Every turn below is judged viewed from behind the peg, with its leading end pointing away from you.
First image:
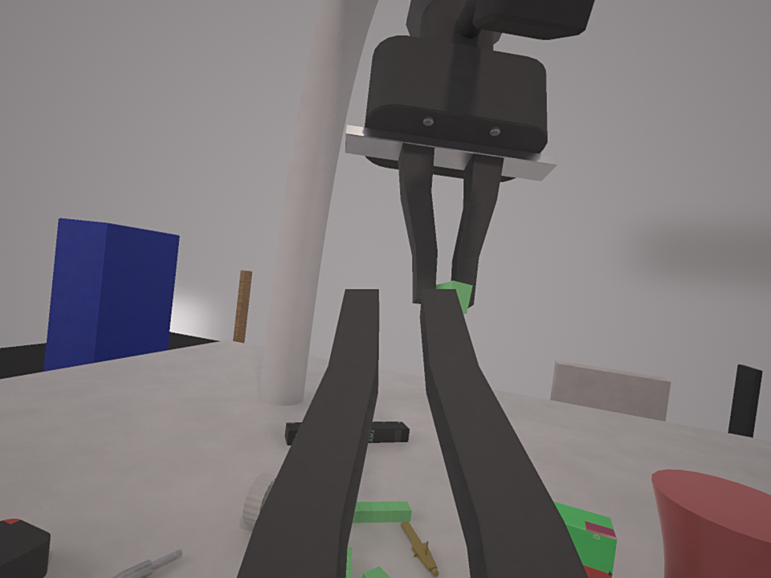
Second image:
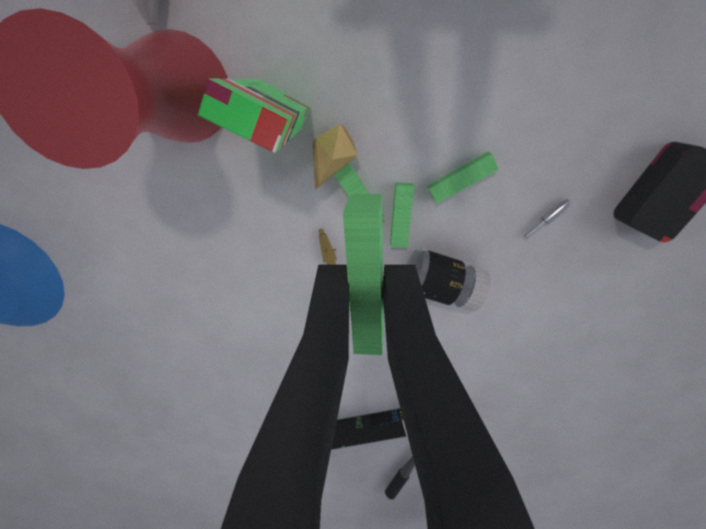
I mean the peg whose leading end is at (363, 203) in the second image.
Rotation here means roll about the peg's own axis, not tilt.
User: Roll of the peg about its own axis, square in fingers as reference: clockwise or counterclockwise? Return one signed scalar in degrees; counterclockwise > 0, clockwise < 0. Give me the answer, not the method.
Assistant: 7
